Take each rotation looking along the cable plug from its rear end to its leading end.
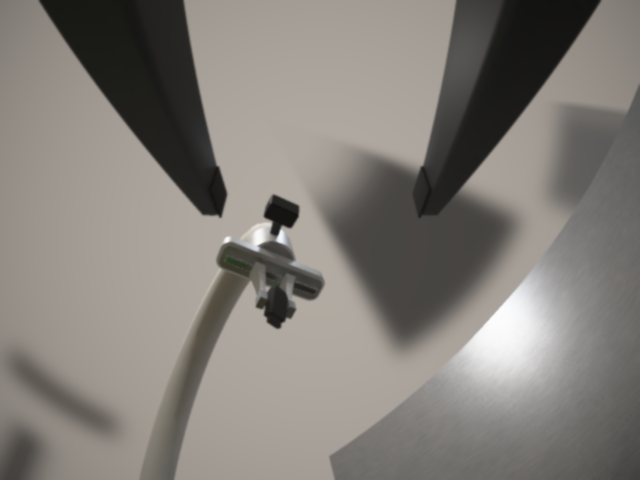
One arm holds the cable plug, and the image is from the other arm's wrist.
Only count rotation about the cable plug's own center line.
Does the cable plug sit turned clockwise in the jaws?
no
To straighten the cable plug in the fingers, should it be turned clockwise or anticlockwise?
clockwise
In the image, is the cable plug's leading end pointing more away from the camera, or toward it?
toward
